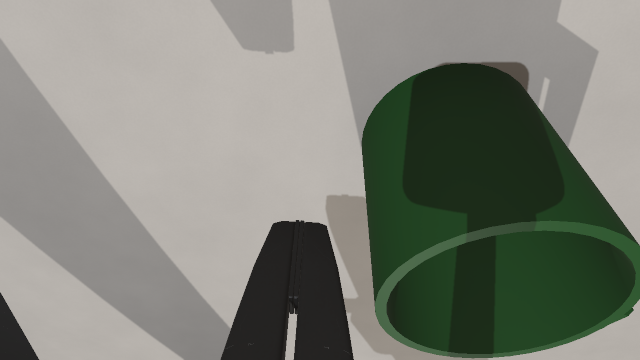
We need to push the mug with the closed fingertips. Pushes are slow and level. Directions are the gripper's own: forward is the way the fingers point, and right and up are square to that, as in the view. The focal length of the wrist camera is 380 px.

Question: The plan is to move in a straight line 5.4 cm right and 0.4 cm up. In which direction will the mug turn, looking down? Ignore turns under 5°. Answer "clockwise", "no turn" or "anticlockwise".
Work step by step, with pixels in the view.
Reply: The push goes from (300, 229) to (450, 228).
In the view, it goes mostly right.
The center of mass is at (475, 200). Projected to the push's height, it's at (487, 230).
The push's line passes through the center of mass.
Pushing right, through the center of mass, slides it with almost no turn.
Answer: no turn
